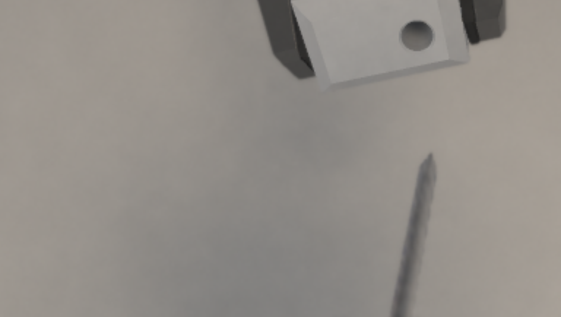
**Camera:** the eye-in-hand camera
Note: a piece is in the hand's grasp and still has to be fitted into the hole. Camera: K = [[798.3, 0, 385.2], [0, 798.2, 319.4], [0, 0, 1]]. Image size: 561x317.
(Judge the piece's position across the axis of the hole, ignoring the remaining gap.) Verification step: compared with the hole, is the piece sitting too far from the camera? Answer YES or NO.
YES

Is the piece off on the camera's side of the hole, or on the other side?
the other side
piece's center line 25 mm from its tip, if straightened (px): [429, 304]
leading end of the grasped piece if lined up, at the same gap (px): [413, 134]
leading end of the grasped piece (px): [431, 153]
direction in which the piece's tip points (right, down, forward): [0.14, -0.70, 0.70]

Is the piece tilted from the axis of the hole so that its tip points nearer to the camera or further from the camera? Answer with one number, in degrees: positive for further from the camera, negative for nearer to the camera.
+0.7

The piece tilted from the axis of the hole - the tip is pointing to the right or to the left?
right

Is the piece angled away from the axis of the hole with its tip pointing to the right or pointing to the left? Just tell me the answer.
right

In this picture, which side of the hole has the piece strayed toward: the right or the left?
It has strayed toward the right.

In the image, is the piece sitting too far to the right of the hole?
Yes
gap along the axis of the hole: 23.6 mm
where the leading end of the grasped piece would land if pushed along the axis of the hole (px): [432, 54]
